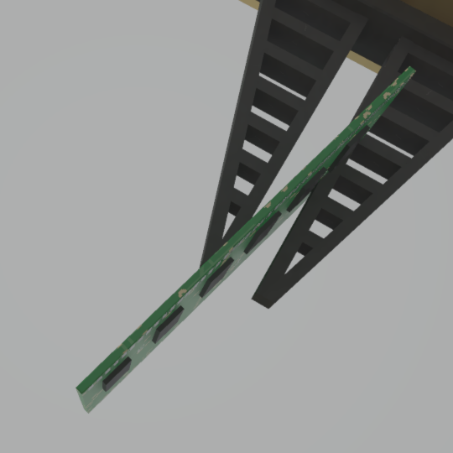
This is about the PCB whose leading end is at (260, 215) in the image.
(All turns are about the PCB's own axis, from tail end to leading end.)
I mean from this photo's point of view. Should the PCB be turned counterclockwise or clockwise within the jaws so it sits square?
counterclockwise

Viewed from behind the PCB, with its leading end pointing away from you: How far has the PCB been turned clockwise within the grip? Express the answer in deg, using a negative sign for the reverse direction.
-15

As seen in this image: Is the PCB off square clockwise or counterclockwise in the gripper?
clockwise

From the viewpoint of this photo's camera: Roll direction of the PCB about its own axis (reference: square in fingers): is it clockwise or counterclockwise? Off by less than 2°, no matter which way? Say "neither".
clockwise
